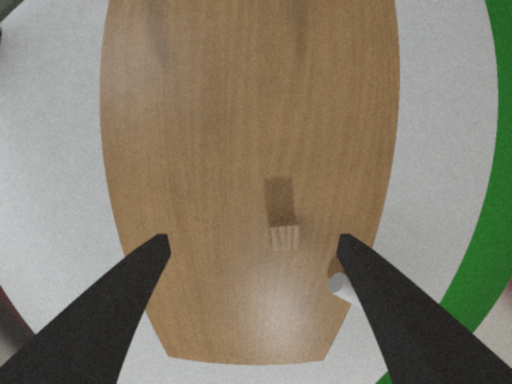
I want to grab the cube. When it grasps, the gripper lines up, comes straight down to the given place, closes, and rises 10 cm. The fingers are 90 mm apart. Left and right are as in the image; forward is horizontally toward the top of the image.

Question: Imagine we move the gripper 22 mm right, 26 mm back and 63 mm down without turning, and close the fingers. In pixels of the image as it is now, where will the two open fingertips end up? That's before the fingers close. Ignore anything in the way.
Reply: (225, 229) and (332, 227)

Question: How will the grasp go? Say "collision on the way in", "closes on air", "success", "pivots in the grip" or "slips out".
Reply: success

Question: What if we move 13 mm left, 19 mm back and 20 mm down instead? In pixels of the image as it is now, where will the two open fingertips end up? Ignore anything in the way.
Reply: (166, 250) and (303, 252)

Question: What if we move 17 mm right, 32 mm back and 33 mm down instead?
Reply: (214, 257) and (336, 254)
